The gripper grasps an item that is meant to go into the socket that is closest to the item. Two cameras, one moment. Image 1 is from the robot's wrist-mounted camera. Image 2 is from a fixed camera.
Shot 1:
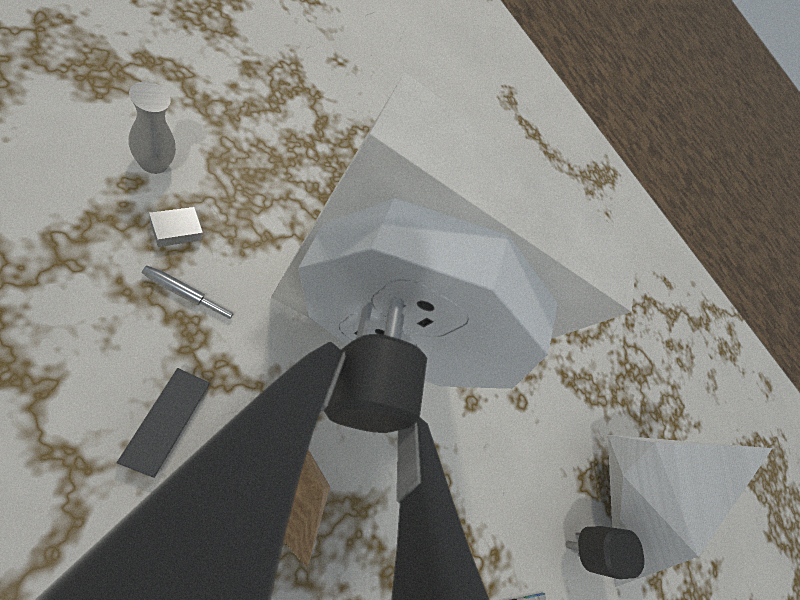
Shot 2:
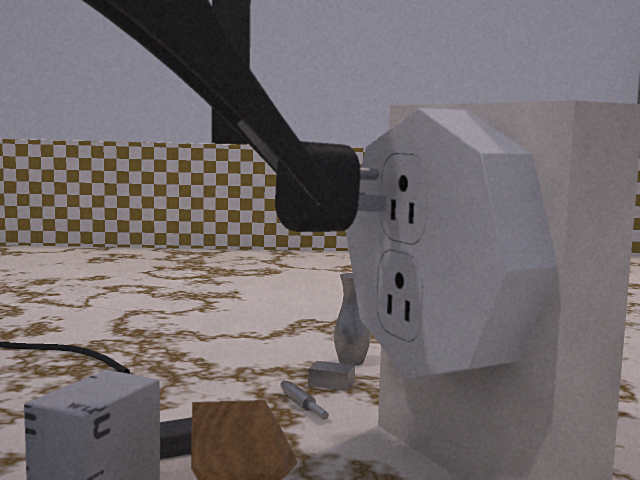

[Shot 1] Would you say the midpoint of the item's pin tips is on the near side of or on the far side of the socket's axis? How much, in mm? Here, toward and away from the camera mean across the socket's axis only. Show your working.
Shot 1: tip at (389, 305), socket at (417, 310)
Shot 2: tip at (375, 189), socket at (402, 198)
Let g be the gap along the axis, d the offset away from shot 1's camera, and s the offset to the right in shot 1
s ≈ -10.1 mm
In shot 1 it looks 1.8 mm out along the axis: 0.88 g + 0.47 d + 0.02 s = 1.8
In shot 2 it looks -4.1 mm across the axis (down is positive): 0.98 d - 0.21 s = -4.1
Solving: g = 5.7 mm, d = -6.3 mm
=> 6.3 mm to the near side
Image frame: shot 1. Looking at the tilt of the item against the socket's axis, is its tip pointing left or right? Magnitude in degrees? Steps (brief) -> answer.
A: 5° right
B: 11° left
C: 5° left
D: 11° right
Tip at (389, 305)
30 mm back along its center line: (375, 387)
If it were straight, that would be at (358, 382)
The difference has a component of 17.3 px right
At about 3.12 px/mm, that's 17.3 / 3.12 = 5.5 mm
Its tail end leans asin(5.5 / 30) = 11° that way, so its tip points left
=> B
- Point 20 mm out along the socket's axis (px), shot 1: (400, 358)
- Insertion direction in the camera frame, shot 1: [0.32, -0.82, 0.48]
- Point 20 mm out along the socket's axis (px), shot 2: (358, 199)
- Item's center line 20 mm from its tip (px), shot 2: (336, 187)
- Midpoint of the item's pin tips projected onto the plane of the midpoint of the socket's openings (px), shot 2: (386, 188)
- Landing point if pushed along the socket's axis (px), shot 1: (395, 293)
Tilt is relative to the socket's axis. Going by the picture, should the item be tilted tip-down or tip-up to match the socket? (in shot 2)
tip-up
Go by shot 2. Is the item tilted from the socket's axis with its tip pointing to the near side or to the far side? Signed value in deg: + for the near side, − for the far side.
-10
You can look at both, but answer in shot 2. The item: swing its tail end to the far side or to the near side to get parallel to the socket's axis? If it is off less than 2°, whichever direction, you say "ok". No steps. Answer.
Far side
